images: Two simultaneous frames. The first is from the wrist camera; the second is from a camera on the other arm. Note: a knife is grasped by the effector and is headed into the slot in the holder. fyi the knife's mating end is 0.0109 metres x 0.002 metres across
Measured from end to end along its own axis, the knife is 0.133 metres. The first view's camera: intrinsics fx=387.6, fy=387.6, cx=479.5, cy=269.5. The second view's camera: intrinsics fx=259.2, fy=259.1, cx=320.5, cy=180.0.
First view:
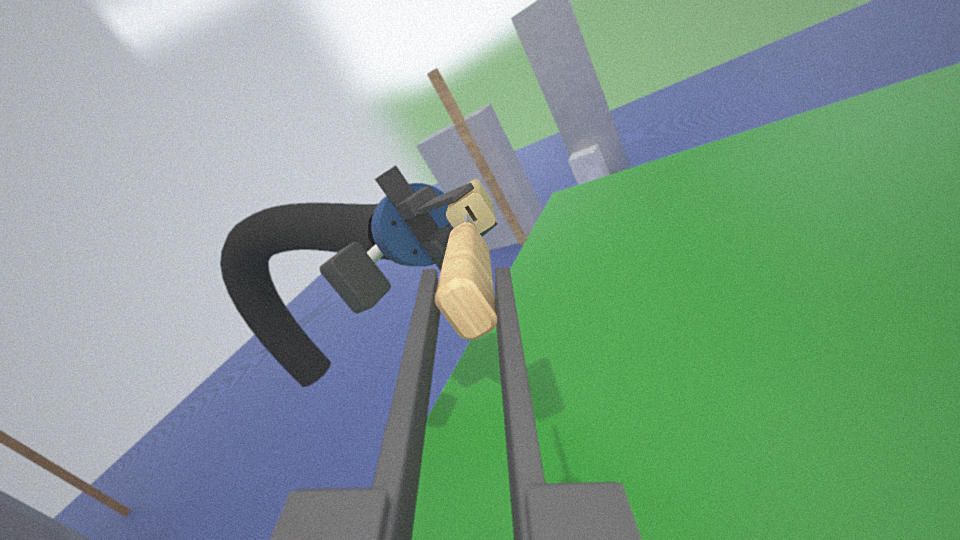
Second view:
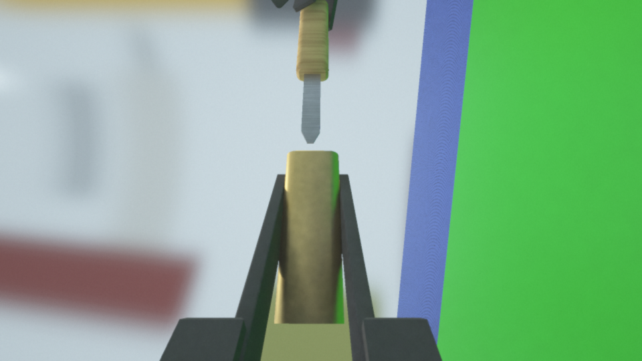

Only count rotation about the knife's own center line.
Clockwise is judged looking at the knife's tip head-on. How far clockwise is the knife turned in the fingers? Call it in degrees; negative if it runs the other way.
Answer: 31
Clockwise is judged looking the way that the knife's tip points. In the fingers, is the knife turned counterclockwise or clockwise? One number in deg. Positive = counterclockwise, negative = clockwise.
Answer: 31
